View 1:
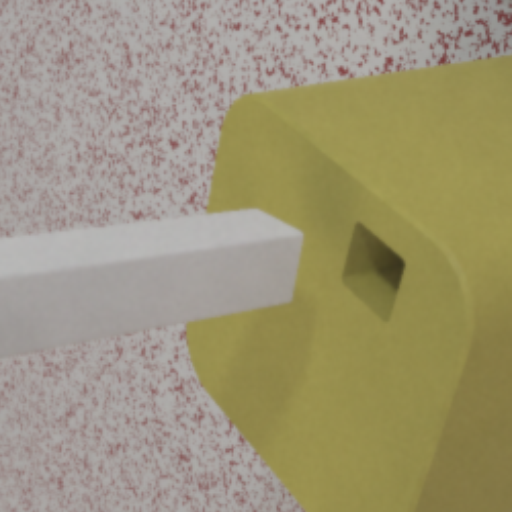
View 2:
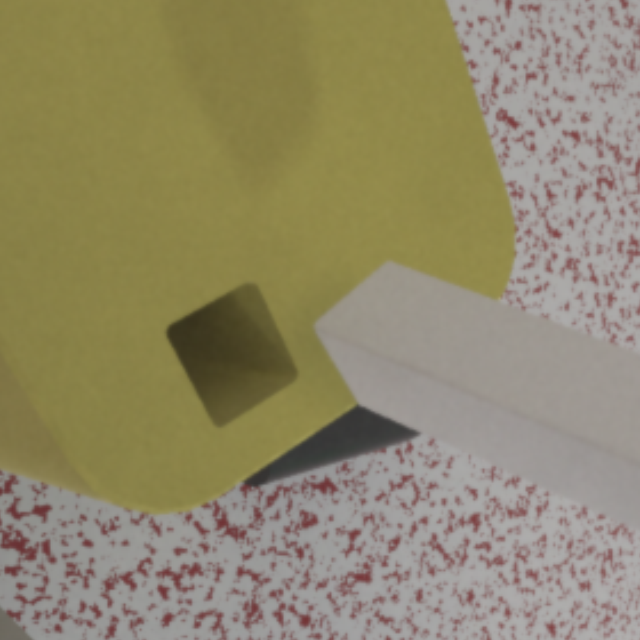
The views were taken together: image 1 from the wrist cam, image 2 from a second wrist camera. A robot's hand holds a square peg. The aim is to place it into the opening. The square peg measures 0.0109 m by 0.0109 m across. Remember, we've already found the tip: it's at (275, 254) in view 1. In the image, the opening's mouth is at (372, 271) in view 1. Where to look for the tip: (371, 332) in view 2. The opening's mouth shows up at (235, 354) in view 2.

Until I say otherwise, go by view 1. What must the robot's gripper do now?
Swing the square peg's back end 3° down in the image and 9° farther from the camera, pivoting on its tip. Twist it 11° clockwise, as seen from its back end. Move the square peg 0.0059 m down in the image and 0.0058 m closer to the camera. Then guide it straight in.
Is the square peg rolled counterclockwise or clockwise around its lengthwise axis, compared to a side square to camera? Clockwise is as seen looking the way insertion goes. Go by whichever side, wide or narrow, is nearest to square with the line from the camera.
clockwise
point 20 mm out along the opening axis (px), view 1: (260, 301)
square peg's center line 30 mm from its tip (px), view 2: (588, 422)
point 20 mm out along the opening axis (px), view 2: (364, 378)
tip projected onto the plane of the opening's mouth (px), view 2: (298, 321)
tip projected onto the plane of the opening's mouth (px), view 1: (338, 239)
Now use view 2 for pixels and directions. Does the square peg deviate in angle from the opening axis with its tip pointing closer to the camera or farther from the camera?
closer
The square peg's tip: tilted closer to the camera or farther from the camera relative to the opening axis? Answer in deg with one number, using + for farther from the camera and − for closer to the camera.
-2
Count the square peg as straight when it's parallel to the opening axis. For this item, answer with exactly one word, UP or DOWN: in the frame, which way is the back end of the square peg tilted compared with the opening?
DOWN
